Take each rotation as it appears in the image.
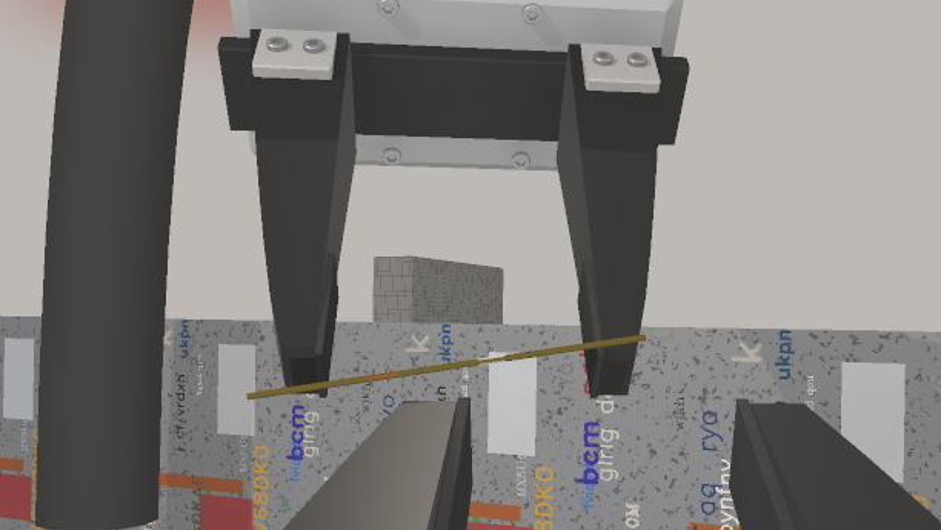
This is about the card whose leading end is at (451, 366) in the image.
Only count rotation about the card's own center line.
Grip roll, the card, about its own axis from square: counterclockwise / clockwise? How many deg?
9 degrees counterclockwise
